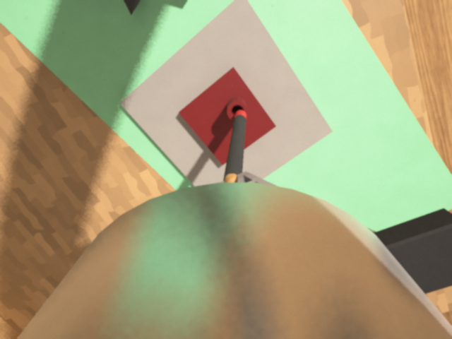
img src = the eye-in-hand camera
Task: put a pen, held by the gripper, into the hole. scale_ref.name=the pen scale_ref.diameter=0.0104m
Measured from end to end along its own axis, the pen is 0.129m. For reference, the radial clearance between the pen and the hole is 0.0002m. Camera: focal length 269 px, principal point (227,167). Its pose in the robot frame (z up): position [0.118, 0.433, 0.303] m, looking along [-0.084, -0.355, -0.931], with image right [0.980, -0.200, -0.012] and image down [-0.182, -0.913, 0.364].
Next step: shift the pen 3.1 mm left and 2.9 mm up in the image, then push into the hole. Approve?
No. Swing the pen's tail end 4° right and 8° up in the image, pivoting on its leading end. Then make that move, and slide it straight in.
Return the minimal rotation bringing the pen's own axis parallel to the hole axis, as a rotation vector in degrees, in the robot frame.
[-7, 6, 0]
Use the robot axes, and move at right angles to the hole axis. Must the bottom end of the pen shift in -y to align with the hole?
No
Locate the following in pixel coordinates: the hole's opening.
(237,111)
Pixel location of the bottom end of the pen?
(240,115)
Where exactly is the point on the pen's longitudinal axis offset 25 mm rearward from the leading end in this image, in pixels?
(239,125)
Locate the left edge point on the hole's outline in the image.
(231,111)
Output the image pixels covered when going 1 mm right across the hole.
1.1
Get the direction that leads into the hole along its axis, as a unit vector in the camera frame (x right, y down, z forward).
[0.01, -0.36, 0.93]
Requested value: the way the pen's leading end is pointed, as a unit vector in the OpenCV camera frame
[0.08, -0.49, 0.87]
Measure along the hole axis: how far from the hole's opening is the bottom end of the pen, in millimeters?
Can't tell exactly from nearly end-on: roughly 0 to 21 mm. A side view would help.
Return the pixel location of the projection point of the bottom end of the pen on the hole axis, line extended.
(237,112)
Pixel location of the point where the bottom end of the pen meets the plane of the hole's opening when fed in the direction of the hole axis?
(240,114)
